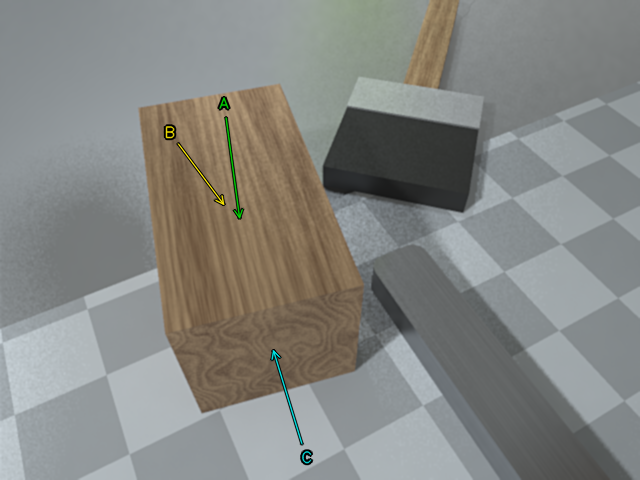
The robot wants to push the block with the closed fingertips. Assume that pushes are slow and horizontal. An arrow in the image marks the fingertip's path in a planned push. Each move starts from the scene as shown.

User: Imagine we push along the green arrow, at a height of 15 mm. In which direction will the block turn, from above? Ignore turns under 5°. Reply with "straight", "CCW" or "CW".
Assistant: straight

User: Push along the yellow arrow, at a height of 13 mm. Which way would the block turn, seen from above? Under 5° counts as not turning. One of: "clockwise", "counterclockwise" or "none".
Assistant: none
